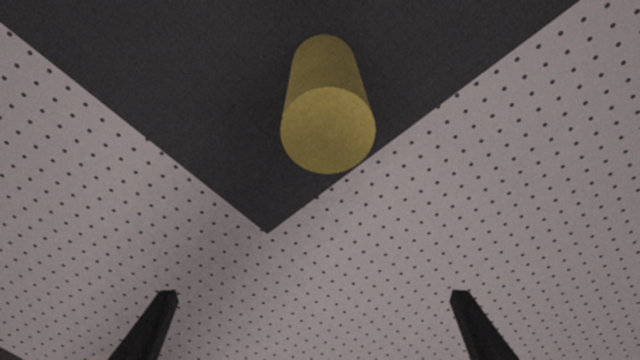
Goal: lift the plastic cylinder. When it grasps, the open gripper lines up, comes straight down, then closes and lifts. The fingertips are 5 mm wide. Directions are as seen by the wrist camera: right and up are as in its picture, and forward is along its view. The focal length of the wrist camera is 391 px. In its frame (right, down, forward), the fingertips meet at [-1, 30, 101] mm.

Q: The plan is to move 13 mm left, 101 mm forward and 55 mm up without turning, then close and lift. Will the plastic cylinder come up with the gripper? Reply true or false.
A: false
